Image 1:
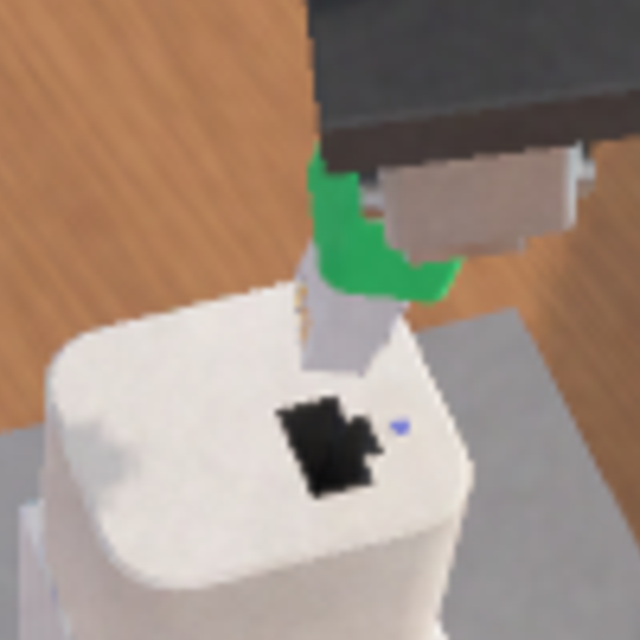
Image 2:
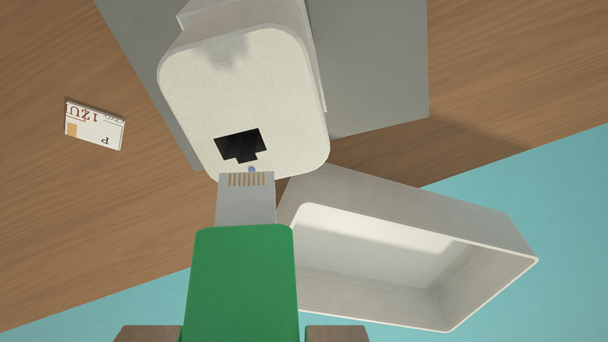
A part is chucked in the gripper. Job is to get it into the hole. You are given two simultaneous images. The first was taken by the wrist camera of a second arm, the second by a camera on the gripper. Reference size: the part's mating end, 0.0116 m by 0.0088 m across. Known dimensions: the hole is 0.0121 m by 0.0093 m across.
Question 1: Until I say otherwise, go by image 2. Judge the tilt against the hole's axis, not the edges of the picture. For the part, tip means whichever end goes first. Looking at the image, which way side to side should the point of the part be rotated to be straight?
Right
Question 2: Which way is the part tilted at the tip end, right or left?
Left
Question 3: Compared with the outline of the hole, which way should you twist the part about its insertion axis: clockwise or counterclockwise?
Twist it counterclockwise.
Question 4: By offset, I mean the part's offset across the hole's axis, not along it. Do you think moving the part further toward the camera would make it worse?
Yes
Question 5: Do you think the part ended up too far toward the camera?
Yes
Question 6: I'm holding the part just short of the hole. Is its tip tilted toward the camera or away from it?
Toward the camera.
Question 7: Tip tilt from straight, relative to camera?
11° toward the camera.
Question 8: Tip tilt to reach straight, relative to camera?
11° away from the camera.
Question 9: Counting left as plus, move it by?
3 mm
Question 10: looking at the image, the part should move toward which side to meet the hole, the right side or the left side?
the left side
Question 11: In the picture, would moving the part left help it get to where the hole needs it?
Yes
